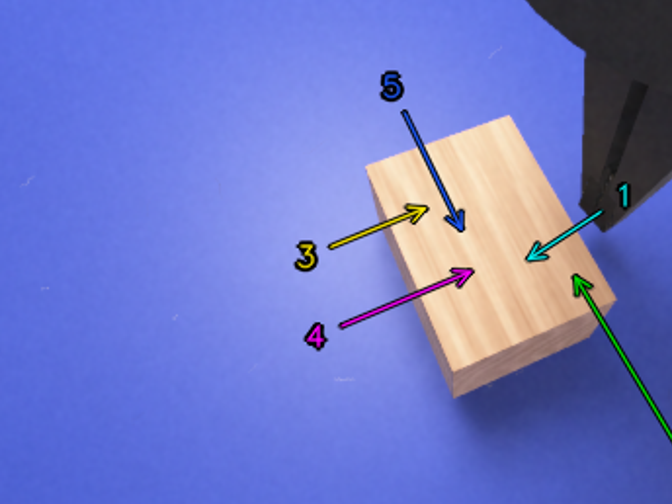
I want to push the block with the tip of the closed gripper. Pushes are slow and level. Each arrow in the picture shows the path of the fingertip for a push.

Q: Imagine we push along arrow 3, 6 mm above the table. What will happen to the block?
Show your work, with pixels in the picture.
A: The push goes from [330, 246] to [424, 208].
In the picture, it goes mostly right.
The center of mass is at [481, 255]. Projected to the push's height, it's at [480, 269].
The push's line passes above the center of mass.
Pushing right, above the center of mass, turns it clockwise.
Answer: It slides, and turns clockwise by about 25° (seen from above).
